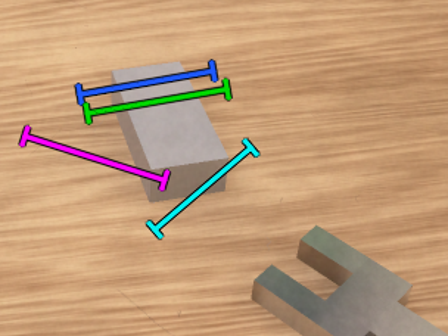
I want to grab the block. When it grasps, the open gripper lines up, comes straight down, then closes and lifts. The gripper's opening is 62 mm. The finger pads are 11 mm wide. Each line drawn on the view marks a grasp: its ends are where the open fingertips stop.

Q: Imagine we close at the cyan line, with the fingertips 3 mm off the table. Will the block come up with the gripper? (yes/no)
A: no
